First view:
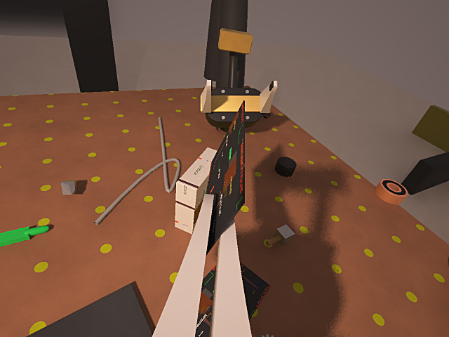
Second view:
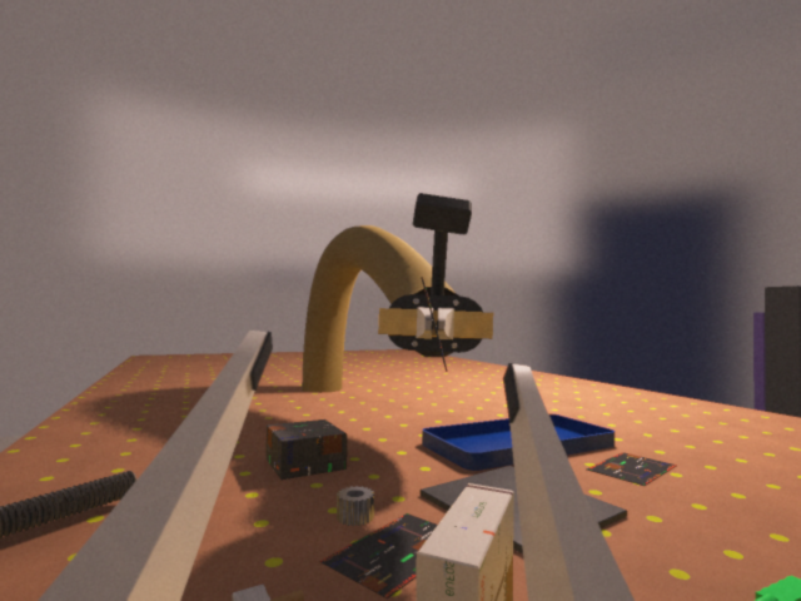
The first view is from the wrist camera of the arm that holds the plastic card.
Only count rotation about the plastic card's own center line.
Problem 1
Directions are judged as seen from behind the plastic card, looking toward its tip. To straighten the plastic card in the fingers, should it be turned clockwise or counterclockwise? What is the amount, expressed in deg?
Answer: Counterclockwise, 17°

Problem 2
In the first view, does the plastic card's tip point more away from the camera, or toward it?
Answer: Away
